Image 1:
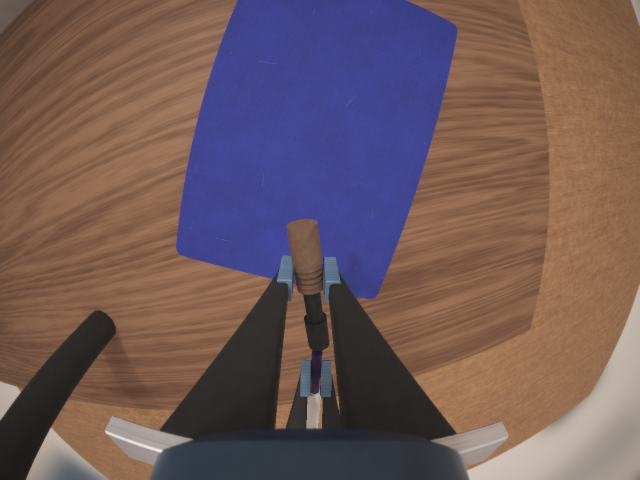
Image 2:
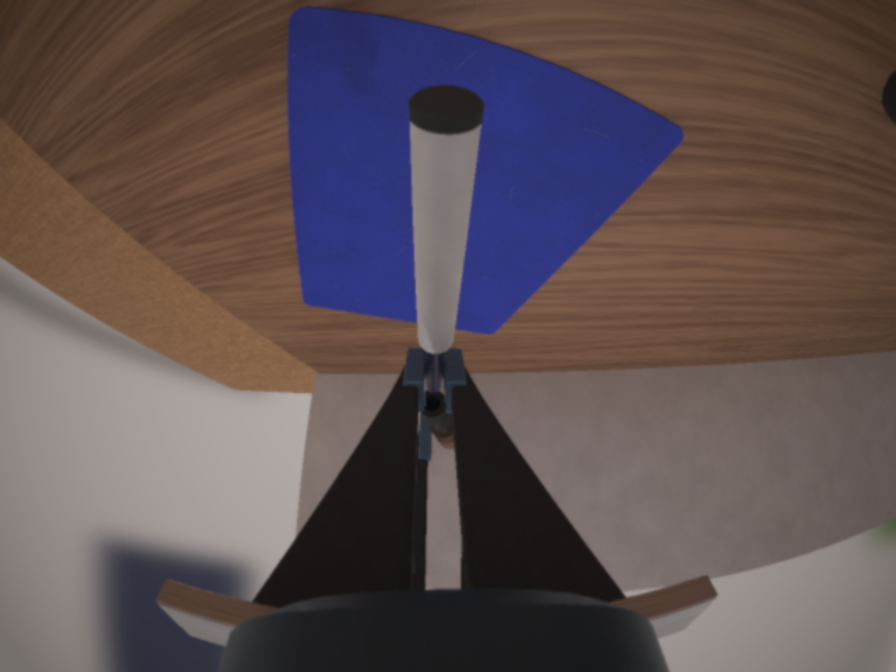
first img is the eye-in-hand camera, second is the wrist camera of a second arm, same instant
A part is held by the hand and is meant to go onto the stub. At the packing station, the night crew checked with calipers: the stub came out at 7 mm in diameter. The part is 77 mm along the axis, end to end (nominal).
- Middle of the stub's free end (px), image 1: (317, 352)
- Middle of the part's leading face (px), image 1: (319, 344)
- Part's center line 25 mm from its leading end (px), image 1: (314, 312)
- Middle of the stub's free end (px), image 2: (433, 384)
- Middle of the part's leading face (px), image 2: (432, 402)
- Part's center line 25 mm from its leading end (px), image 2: (439, 417)
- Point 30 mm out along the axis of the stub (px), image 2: (433, 405)
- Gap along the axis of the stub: 11.9 mm
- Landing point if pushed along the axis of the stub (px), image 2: (432, 394)
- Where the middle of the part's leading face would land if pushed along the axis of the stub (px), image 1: (318, 357)
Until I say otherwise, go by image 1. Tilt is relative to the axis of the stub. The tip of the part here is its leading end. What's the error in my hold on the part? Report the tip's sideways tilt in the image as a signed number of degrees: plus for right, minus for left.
9°
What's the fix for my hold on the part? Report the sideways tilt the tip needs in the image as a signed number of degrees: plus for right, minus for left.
-9°
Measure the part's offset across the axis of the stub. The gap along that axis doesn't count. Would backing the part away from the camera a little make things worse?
No
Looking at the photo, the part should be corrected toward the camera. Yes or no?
No
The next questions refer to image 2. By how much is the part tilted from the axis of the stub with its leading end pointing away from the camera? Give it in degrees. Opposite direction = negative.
-1
